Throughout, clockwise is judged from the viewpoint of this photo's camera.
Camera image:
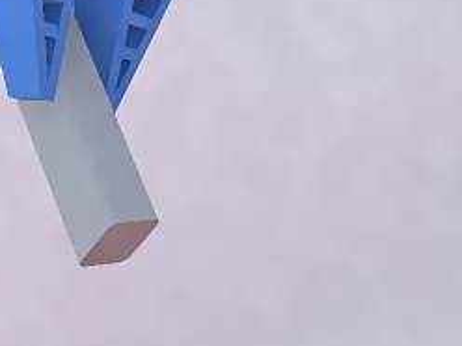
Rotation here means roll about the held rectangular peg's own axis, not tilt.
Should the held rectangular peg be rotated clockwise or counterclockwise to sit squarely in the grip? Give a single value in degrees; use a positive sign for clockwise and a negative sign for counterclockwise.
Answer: 19.0
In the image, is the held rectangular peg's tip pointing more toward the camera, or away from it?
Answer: Toward
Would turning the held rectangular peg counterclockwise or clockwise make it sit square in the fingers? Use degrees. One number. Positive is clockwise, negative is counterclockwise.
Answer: 19.0
